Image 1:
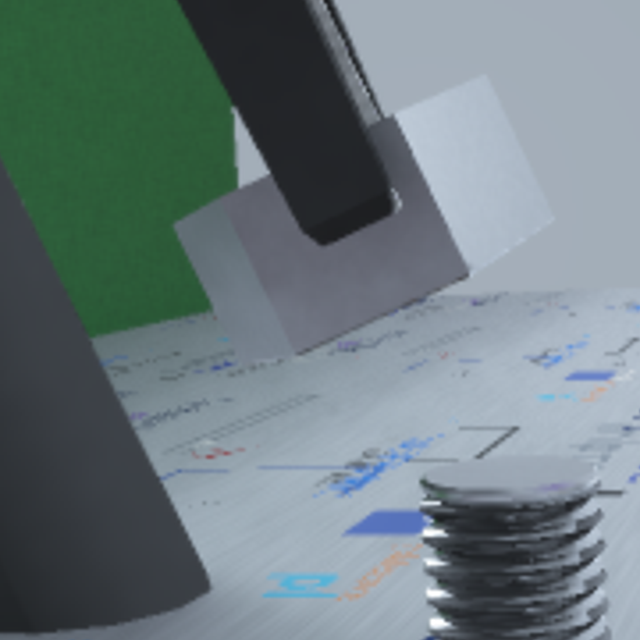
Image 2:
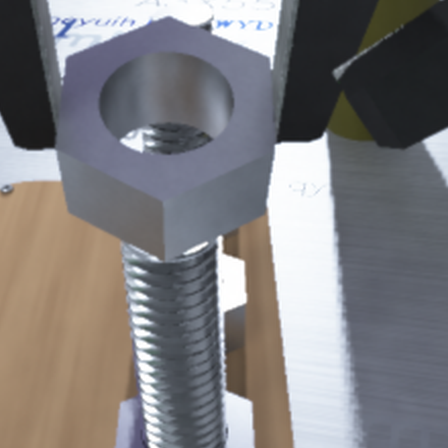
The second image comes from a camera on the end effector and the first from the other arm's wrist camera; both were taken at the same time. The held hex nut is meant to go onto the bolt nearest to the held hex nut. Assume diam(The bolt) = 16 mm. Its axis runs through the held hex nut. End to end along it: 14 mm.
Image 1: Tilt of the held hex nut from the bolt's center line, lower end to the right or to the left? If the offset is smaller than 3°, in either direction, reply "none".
Right
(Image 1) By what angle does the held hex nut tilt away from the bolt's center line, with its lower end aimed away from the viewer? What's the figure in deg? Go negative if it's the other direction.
+2
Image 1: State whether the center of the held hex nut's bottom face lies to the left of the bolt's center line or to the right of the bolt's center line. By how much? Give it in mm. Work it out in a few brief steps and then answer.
Lower end at (397, 294), bolt at (508, 471)
Gap along the axis ≈ 15.7 mm
Pushed straight on, it lands at (409, 478)
Its miss has a component of 99.9 px to the left
Scale that way ≈ 11.75 px/mm
Offset = 99.9 / 11.75 = 8.5 mm
Answer: 8.5 mm left
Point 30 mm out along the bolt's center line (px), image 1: (486, 119)
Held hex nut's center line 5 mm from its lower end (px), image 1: (371, 241)
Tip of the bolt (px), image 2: (169, 227)
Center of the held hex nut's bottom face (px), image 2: (167, 169)
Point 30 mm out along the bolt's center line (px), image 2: (155, 43)
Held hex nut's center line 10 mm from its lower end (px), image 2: (166, 120)
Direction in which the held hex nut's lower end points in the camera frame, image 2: [0.04, 0.53, 0.85]
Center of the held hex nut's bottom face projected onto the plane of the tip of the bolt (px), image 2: (174, 261)
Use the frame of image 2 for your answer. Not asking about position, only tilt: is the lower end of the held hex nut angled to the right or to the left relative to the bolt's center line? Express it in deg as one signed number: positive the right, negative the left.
-2
